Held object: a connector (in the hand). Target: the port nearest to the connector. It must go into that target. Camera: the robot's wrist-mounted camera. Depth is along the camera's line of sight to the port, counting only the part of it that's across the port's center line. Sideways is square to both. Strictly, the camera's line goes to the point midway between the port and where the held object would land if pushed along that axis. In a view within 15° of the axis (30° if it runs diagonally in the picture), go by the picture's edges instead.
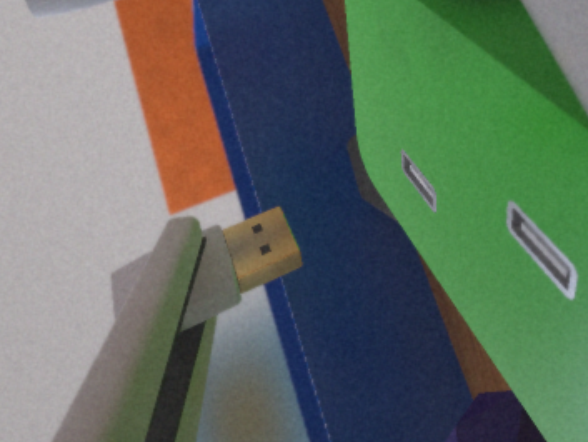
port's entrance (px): [418, 179]
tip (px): [290, 234]
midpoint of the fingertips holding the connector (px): [196, 258]
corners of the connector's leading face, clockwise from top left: [279, 205], [300, 250], [303, 266], [282, 220]
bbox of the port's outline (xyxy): [403, 153, 433, 207]
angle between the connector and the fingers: 64°
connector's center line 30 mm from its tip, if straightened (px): [129, 304]
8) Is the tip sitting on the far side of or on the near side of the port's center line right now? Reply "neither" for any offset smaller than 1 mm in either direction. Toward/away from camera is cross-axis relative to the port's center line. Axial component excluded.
neither
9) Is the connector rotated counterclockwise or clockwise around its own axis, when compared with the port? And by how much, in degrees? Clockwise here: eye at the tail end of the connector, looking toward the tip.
0°
